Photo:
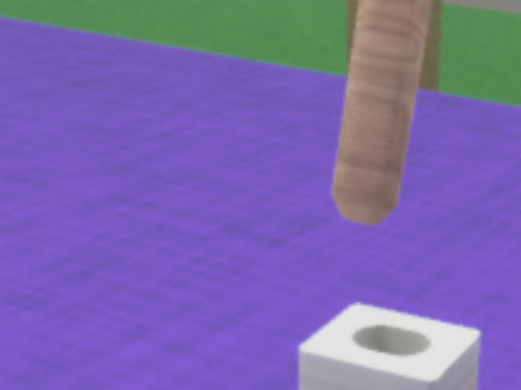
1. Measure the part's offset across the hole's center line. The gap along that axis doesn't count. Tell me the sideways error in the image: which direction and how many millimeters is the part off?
Left, 6.1 mm
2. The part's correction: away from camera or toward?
Toward the camera.
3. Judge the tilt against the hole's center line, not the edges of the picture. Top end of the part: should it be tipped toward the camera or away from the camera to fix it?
toward
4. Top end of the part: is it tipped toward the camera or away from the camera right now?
away
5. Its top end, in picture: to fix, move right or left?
left
